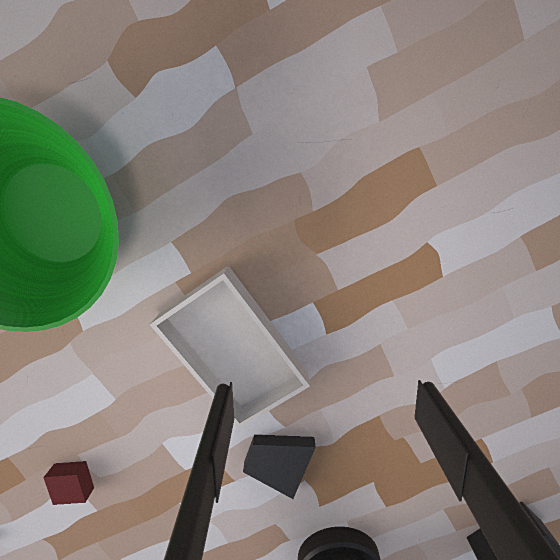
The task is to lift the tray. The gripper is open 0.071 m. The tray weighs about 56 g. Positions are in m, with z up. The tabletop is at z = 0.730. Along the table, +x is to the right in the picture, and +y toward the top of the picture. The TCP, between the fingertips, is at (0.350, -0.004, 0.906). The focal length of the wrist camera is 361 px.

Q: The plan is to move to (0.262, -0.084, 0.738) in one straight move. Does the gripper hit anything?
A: No
